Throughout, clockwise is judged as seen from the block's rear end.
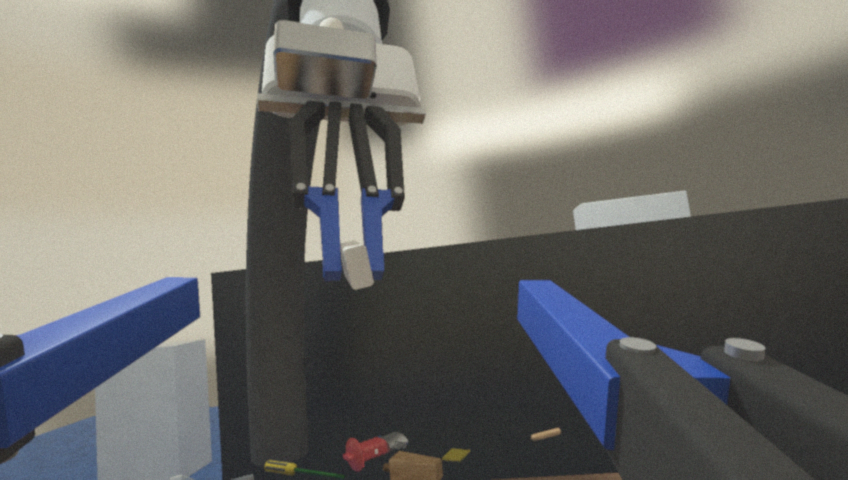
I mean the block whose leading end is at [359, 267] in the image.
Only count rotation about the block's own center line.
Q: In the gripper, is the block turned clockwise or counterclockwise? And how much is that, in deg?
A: Clockwise, 13.1 degrees
